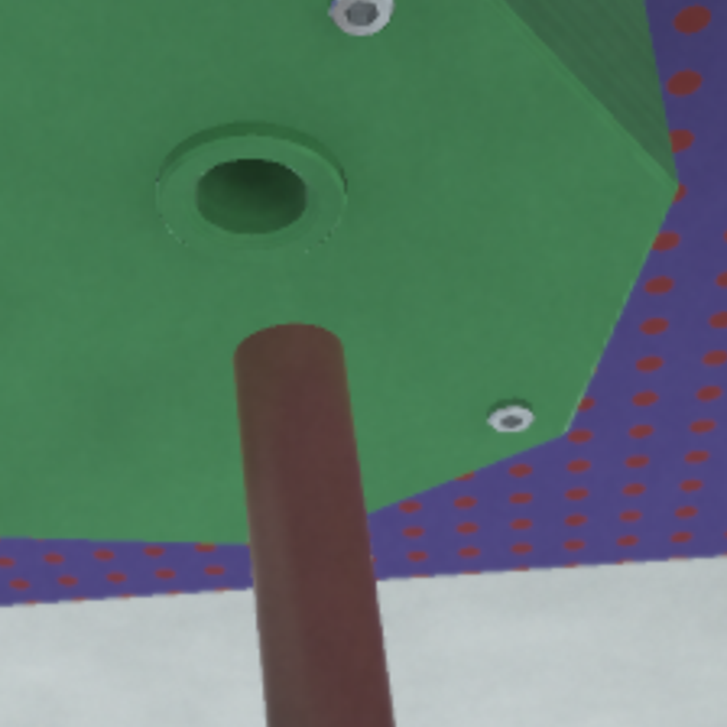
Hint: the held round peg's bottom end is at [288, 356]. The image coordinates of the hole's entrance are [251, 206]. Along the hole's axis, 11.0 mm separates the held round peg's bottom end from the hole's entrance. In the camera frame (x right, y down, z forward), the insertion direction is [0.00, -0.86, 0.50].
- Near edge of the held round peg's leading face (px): [288, 323]
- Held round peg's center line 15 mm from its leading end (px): [308, 535]
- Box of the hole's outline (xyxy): [194, 167, 308, 243]
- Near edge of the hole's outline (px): [250, 167]
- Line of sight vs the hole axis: 49 deg
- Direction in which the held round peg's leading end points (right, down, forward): [-0.09, -0.86, 0.50]
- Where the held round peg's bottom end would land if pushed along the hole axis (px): [287, 240]
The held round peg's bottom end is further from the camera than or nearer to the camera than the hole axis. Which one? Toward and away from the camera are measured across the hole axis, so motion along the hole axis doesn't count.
Further
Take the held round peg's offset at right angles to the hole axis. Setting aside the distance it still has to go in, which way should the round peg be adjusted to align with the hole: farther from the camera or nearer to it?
Nearer
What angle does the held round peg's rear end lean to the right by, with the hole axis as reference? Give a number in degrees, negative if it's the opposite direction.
+5
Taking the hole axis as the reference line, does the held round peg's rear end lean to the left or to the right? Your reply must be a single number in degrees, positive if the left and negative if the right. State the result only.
-5
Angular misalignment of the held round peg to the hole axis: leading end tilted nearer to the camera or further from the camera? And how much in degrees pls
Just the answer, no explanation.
0 deg
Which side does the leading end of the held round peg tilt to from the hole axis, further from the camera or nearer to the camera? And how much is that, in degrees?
0 deg
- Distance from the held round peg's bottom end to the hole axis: 4.8 mm
